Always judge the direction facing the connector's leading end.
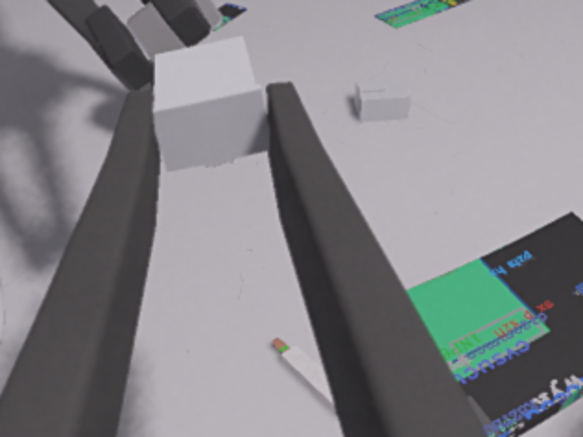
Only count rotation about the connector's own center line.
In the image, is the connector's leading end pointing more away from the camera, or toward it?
away
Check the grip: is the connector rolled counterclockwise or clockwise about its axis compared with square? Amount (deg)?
clockwise, 8.7 degrees
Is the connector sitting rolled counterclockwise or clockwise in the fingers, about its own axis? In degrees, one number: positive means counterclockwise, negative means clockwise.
-8.7
